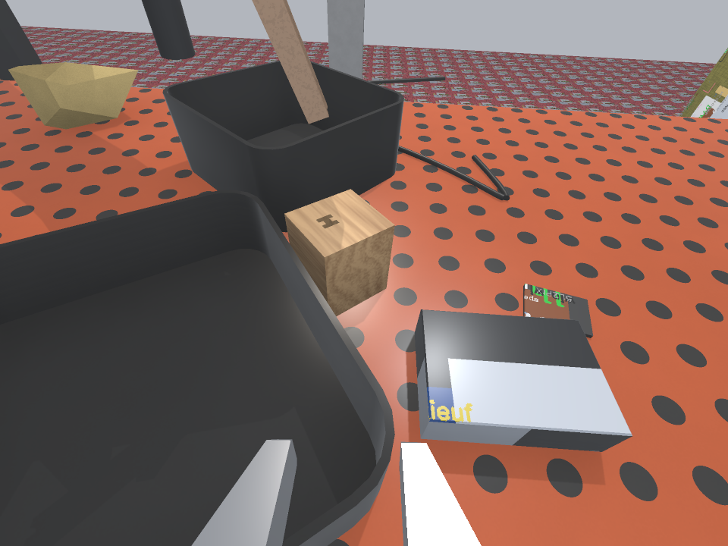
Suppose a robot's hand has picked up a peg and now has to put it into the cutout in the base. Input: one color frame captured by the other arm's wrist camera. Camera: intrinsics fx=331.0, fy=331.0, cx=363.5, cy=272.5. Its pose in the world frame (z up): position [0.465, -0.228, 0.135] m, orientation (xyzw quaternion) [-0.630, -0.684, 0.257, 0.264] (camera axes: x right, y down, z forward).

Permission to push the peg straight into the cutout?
No. Swing the peg's rear end 19 degrees right and 9 degrees away from the camera, pivoting on its tip. Turn it 29 degrees counterclockwise, as seen from its rear end. Shift the peg 0.1 cm right and 0.2 cm away from the camera. Then push it straight in.
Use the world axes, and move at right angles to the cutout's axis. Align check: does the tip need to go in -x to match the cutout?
yes
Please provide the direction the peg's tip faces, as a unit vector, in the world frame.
[-0.21, 0.29, -0.94]
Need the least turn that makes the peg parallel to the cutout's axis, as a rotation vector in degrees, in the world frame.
[-17, -12, 0]
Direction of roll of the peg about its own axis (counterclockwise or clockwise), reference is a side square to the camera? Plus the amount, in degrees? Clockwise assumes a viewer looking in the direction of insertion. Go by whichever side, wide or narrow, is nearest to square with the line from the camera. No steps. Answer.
clockwise, 9 degrees
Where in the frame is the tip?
(318, 114)
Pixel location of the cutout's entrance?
(327, 221)
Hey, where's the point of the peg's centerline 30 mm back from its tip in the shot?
(274, 10)
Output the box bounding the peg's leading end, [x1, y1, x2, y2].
[307, 105, 328, 123]
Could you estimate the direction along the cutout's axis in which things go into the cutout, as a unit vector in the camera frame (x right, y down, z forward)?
[-0.04, 0.68, 0.73]
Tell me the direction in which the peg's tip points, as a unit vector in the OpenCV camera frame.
[0.27, 0.51, 0.82]
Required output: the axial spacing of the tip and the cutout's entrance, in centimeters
4.7 cm
